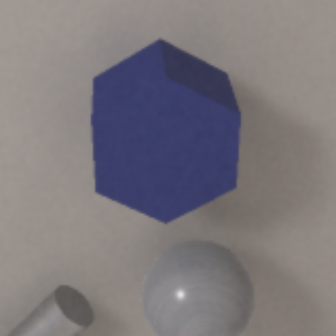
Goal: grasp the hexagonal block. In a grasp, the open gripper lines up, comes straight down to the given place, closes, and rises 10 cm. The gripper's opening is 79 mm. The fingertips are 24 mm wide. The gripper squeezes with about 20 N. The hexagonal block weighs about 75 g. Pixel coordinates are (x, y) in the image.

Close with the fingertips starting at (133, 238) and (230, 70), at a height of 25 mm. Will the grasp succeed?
Yes
